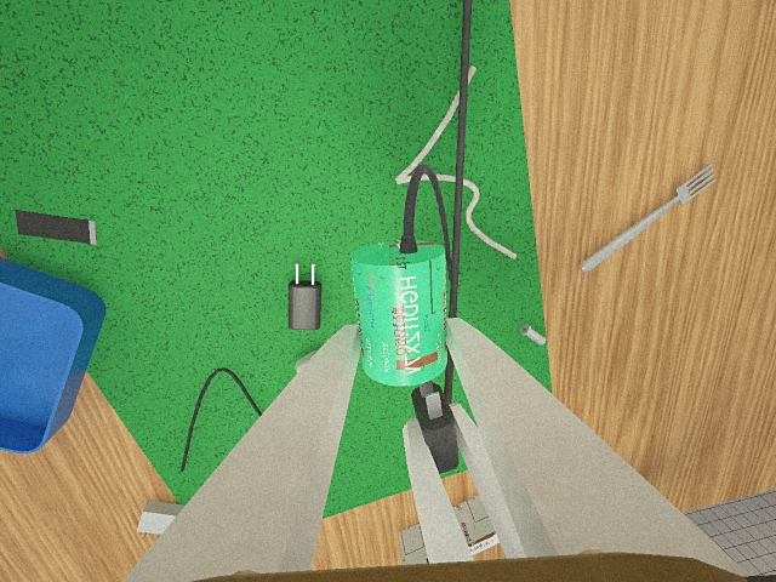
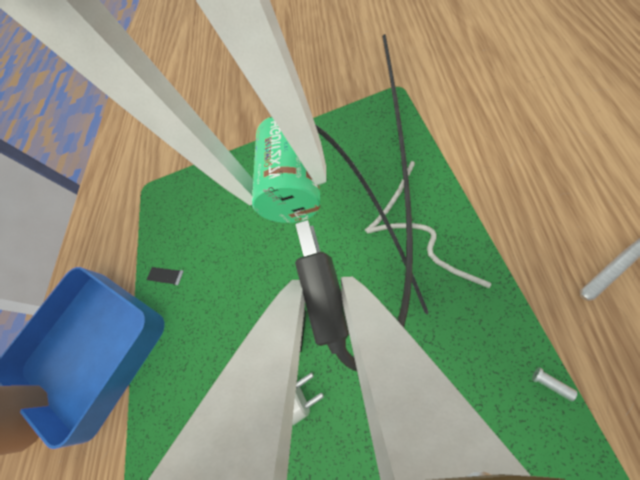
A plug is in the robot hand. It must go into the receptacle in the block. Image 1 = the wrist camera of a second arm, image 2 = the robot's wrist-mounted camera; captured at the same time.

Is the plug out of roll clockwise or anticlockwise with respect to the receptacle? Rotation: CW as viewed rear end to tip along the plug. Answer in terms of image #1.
Clockwise

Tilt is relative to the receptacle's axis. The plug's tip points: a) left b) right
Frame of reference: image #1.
a

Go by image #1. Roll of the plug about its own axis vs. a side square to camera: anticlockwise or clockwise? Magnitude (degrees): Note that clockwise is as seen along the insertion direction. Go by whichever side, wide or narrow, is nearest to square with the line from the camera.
9° clockwise

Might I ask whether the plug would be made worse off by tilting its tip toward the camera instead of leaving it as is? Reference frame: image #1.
Yes

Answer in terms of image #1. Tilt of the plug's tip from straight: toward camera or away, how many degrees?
Toward, 18°

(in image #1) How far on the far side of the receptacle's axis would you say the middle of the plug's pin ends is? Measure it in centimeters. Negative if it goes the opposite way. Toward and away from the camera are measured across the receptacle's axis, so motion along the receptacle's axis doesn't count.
0.29

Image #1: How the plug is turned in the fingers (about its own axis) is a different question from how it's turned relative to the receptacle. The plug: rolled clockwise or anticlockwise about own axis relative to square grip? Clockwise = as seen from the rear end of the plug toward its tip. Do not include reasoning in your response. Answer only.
Anticlockwise

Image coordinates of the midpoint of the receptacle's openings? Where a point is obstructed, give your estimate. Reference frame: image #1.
[414, 362]

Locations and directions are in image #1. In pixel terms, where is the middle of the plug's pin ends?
[427, 382]

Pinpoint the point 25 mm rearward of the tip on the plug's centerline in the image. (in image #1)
[433, 414]

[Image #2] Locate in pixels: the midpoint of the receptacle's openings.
[292, 204]

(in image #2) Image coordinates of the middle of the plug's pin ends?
[304, 224]

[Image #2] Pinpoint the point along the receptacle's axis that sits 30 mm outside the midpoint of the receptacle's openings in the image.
[293, 255]

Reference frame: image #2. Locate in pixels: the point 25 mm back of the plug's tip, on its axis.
[317, 271]

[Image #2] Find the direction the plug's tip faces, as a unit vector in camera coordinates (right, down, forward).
[-0.27, -0.94, 0.21]

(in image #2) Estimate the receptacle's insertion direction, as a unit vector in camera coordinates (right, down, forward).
[-0.06, -0.89, 0.45]

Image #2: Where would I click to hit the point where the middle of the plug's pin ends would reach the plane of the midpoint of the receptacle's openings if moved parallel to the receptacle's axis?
[304, 203]

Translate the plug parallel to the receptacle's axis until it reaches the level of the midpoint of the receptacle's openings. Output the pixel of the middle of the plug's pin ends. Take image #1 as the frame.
[426, 358]

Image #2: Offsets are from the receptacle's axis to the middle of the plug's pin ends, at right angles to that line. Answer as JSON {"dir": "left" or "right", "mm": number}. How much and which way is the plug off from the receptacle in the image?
{"dir": "right", "mm": 6.0}

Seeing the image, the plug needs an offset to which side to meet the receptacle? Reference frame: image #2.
The left
